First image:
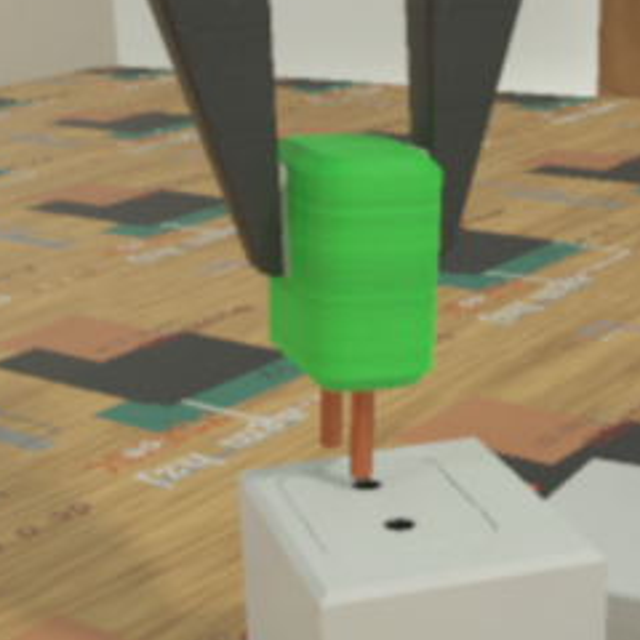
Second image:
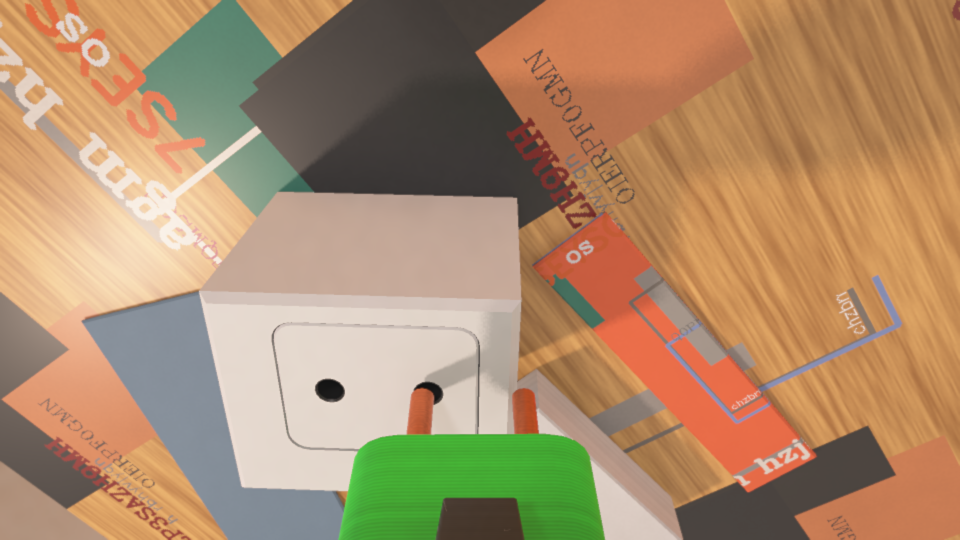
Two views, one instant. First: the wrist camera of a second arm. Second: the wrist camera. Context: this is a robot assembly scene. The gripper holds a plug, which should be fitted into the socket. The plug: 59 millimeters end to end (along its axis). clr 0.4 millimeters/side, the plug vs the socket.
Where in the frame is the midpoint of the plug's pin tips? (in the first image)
(345, 460)
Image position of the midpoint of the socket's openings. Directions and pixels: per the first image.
(382, 504)
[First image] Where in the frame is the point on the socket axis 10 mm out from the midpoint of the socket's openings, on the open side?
(381, 452)
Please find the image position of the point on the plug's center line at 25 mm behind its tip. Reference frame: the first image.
(348, 331)
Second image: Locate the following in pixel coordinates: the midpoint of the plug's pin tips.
(472, 395)
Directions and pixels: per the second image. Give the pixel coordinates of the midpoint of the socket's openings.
(379, 392)
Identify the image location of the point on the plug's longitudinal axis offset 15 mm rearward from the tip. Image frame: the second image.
(472, 456)
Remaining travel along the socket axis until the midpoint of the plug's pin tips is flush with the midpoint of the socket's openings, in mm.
1.8 mm
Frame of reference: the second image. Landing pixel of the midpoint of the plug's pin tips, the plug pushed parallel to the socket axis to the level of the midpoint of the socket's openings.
(473, 388)
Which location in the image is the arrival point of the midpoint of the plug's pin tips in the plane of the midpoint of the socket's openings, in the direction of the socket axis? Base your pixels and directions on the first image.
(345, 469)
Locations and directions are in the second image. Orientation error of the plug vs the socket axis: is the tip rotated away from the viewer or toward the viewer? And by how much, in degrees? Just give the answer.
Toward, 4 degrees
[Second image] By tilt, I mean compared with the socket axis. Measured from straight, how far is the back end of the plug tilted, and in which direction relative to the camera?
4°, away from the camera
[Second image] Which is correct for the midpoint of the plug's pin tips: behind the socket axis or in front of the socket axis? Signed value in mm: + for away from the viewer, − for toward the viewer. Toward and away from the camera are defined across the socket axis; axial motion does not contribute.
-4.2
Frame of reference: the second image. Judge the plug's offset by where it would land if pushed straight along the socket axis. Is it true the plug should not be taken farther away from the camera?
No
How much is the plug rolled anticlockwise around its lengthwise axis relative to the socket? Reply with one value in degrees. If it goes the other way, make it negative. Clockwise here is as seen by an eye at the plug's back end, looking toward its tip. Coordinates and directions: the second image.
1
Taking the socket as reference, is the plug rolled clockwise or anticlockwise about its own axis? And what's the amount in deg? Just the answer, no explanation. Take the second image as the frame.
Anticlockwise, 1 degree
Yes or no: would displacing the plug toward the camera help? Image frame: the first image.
Yes
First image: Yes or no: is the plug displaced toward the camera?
No
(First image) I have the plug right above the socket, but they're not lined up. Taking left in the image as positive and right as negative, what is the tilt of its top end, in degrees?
-3°
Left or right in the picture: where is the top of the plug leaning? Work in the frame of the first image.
Right
